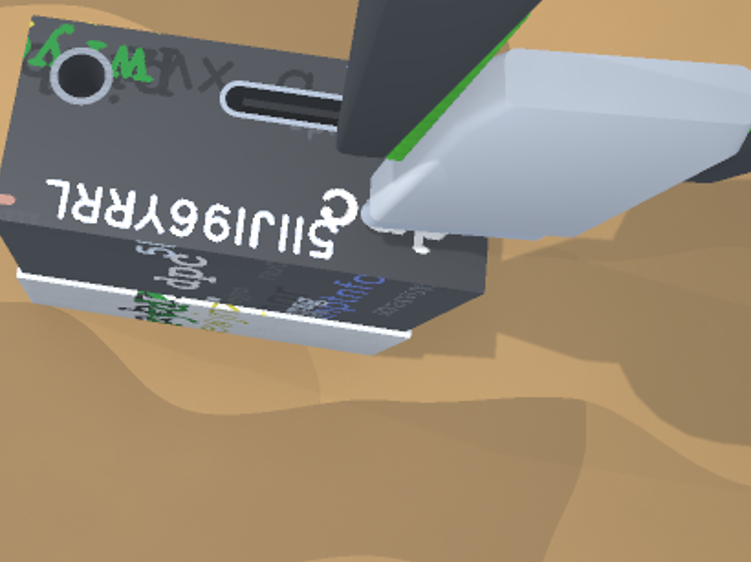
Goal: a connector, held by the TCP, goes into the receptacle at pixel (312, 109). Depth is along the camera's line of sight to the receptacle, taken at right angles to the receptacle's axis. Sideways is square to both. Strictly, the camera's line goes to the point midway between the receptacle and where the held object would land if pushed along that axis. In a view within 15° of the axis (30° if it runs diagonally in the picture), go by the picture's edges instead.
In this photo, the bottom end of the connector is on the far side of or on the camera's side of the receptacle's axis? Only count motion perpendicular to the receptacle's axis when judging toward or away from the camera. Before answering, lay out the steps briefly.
Lower end at (452, 221), receptacle at (312, 109)
Gap along the axis ≈ 3.5 mm
Pushed straight in, it lands at (444, 227)
Its miss has a component of 16.7 px towards the camera
Scale that way ≈ 4.82 px/mm
Offset = 16.7 / 4.82 = 3.5 mm
So: Camera's side

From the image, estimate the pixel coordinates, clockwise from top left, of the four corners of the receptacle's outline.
(229, 84), (399, 108), (397, 135), (225, 110)

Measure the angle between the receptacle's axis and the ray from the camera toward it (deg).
32
